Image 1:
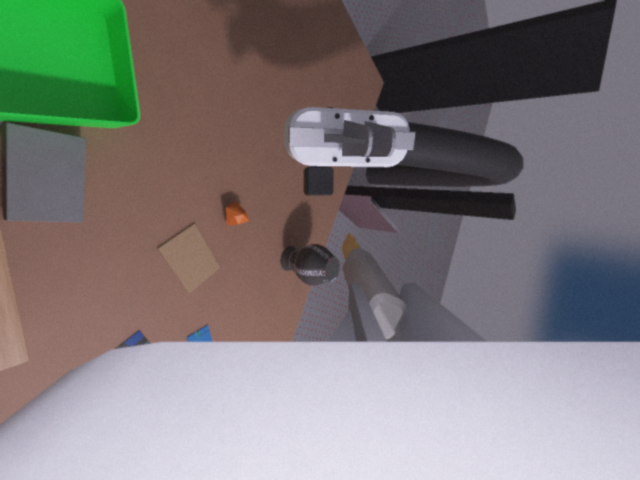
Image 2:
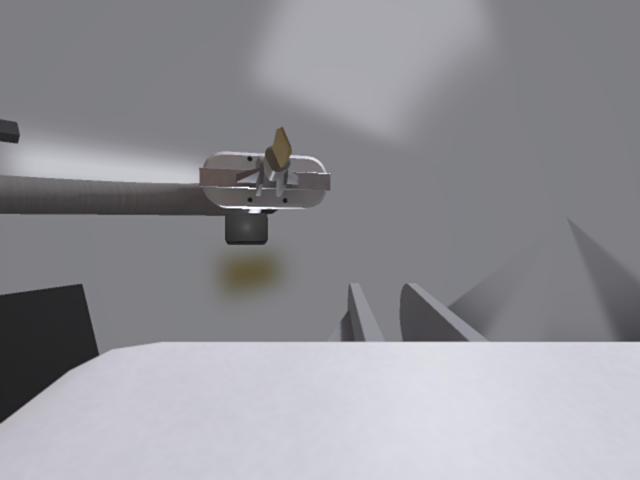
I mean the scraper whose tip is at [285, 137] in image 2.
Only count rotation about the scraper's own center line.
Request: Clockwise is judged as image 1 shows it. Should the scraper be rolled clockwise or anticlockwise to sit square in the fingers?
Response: anticlockwise
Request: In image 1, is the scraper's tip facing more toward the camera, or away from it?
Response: away
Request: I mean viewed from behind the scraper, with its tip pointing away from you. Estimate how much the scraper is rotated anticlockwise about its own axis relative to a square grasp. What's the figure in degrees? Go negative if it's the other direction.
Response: -25
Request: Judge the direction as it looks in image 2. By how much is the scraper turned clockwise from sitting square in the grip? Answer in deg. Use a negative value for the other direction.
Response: -25
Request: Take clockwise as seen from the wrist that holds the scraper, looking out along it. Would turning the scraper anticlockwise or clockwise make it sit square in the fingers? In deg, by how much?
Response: anticlockwise, 25°
